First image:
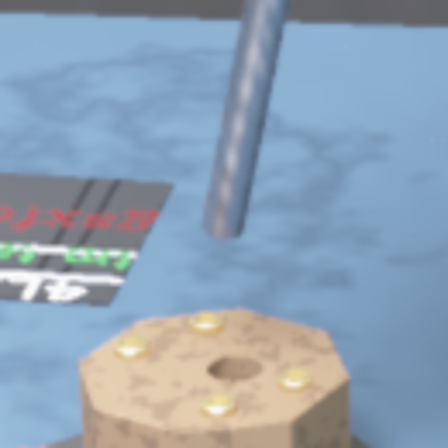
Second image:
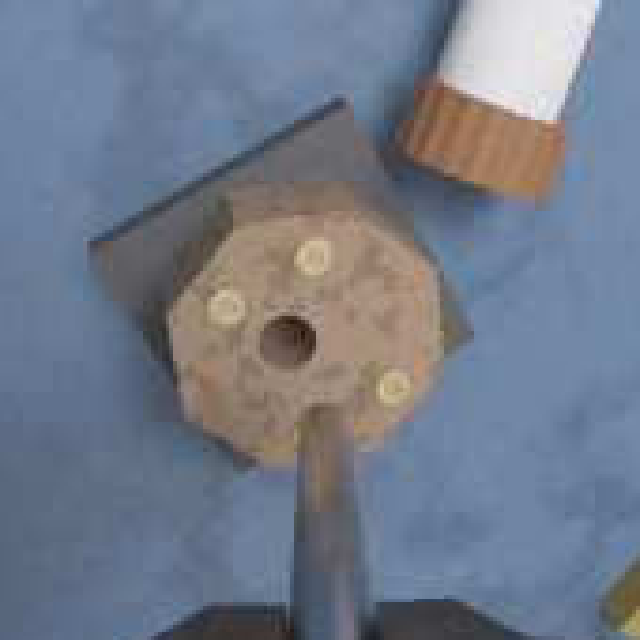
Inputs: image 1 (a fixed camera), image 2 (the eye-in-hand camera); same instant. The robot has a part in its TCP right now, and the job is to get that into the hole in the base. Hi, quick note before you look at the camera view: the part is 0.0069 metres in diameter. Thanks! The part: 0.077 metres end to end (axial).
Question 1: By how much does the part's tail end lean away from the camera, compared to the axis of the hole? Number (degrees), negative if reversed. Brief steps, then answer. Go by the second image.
If it were straight, the part would be seen about 31° from end-on
It's seen about 17° from end-on
Its tail end leans 31 - 17 = 14° nearer to the camera, so its tip points further from the camera
=> -14
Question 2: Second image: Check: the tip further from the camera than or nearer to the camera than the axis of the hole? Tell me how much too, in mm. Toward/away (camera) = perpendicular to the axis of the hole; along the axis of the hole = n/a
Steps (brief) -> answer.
The second image: tip at [325, 426], hole at [287, 343]
The first image: tip at [222, 227], hole at [235, 368]
Let g be the gap along the axis, d the offset away from the second image's camera, and s the offset to the right in the second image
s ≈ 0.7 mm
In the second image it looks 12.1 mm out along the axis: 0.43 g + 0.9 d = 12.1
In the first image it looks 23.0 mm out along the axis: 0.89 g + 0.42 d - 0.17 s = 23.0
Solving: g = 25.3 mm, d = 1.3 mm
=> 1.3 mm further
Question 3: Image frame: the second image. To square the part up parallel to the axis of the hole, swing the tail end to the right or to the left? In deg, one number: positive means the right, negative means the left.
6
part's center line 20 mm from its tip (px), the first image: [242, 127]
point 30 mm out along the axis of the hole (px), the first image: [228, 203]
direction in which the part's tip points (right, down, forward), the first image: [-0.24, 0.79, 0.57]
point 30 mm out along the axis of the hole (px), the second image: [323, 438]
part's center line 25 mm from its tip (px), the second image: [327, 492]
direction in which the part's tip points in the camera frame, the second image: [-0.03, 0.01, 1.00]
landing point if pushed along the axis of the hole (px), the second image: [294, 348]
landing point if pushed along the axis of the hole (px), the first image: [228, 366]
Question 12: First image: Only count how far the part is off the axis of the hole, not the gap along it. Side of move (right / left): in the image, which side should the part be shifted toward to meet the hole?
Right
